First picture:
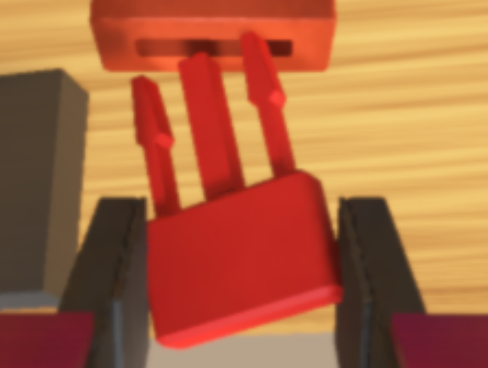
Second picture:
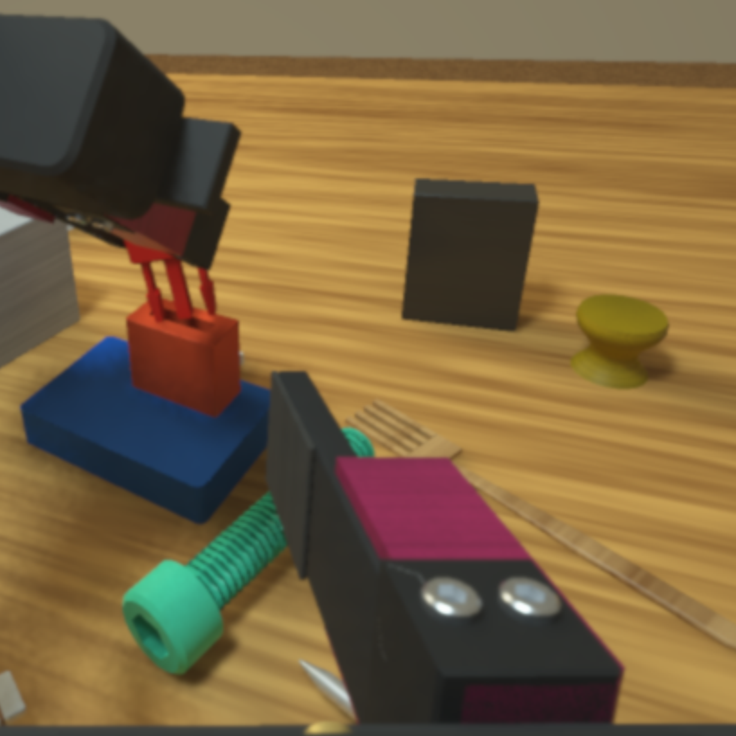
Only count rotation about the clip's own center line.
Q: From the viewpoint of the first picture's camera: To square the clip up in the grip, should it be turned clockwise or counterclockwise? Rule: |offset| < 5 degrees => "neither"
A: clockwise
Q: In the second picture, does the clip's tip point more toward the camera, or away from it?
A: away
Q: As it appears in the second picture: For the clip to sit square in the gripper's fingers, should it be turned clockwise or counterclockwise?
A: clockwise
